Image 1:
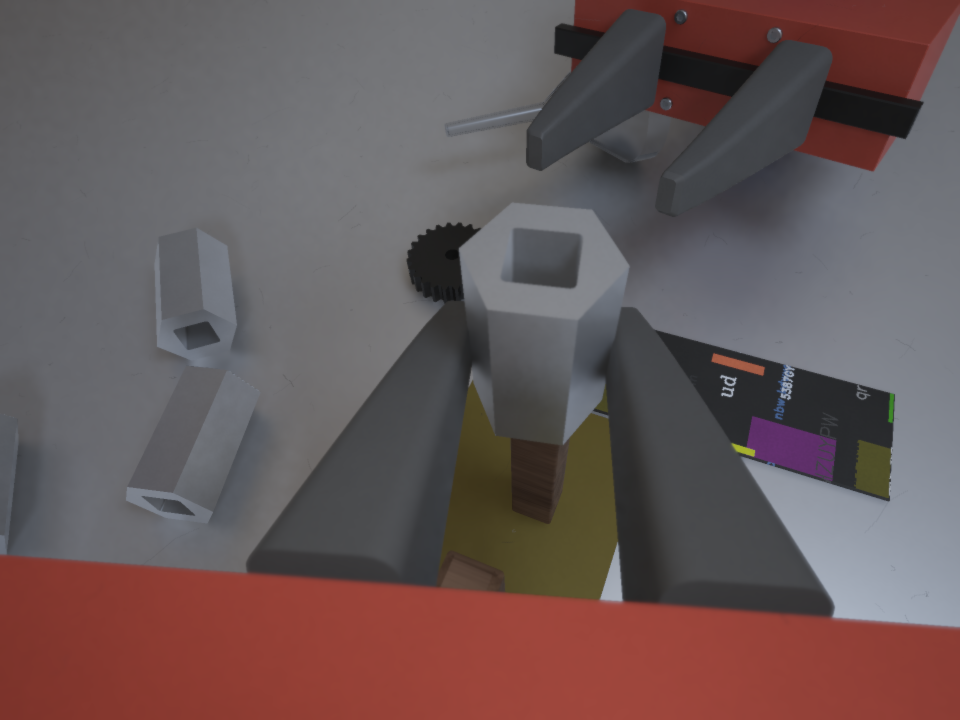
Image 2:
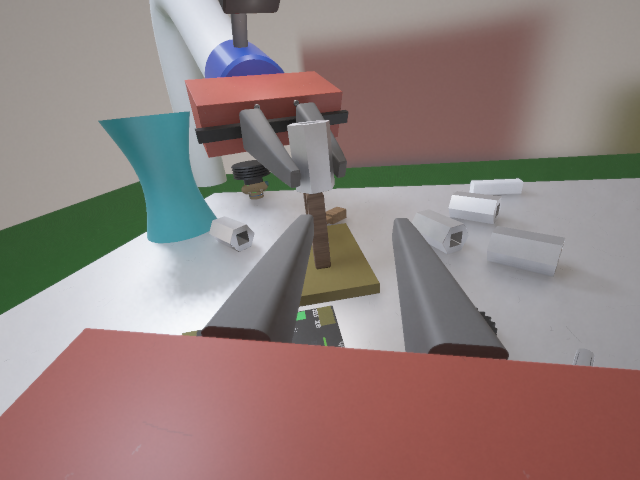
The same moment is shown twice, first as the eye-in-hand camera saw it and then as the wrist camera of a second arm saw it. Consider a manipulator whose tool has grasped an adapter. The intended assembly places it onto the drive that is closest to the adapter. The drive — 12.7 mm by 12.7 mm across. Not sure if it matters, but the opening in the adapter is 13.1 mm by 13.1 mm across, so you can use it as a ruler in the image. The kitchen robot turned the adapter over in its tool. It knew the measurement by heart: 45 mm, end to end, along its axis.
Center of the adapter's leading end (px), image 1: [536, 391]
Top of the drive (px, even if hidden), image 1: [543, 398]
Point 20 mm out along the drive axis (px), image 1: [546, 349]
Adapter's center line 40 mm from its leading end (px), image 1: [541, 276]
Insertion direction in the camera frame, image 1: [0.05, 0.56, 0.82]
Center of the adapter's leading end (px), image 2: [316, 188]
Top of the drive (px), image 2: [314, 191]
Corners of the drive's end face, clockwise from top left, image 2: [306, 190], [320, 189], [322, 192], [307, 194]
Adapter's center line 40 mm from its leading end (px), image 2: [309, 130]
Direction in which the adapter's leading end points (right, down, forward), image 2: [0.09, 0.89, 0.44]
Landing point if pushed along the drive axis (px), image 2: [316, 191]
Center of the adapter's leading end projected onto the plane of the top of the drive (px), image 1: [536, 397]
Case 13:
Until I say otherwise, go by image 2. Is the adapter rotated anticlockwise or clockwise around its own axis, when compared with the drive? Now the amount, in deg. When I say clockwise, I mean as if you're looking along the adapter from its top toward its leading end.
Anticlockwise, 12 degrees
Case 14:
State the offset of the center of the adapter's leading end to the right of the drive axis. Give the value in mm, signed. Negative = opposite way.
+1.6
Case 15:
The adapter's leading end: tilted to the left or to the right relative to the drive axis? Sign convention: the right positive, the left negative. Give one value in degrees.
0
